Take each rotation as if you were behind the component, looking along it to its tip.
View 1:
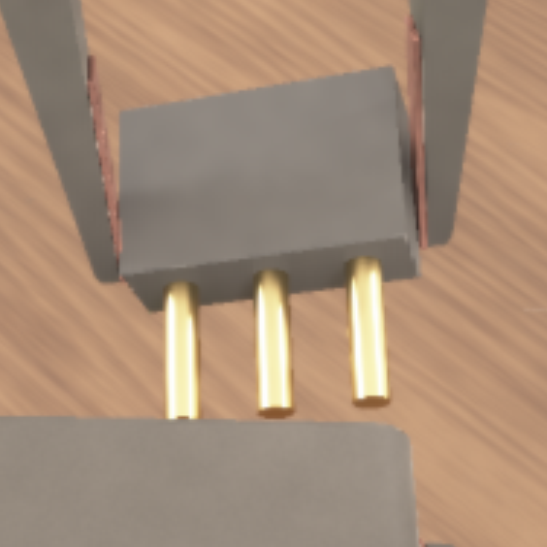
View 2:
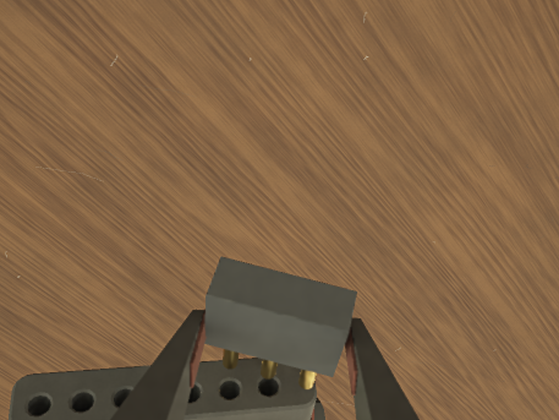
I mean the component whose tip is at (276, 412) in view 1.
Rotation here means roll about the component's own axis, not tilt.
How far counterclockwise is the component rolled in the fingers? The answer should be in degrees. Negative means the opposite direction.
-11

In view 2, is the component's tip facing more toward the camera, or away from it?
Away
